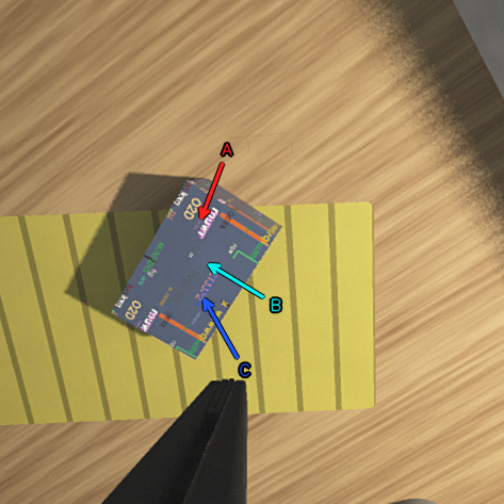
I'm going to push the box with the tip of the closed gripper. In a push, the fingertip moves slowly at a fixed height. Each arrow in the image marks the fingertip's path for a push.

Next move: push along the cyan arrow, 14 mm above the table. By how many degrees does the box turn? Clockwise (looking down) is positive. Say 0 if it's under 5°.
0
